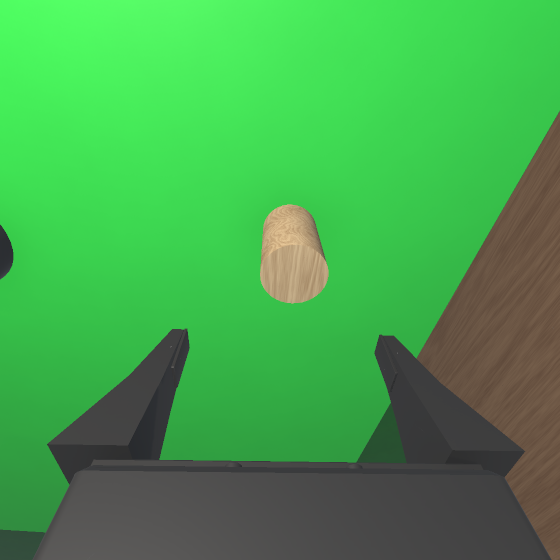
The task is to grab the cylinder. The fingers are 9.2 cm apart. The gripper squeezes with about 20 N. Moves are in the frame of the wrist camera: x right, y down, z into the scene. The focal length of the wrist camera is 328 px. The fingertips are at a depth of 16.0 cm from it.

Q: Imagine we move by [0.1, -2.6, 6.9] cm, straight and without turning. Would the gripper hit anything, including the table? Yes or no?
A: No
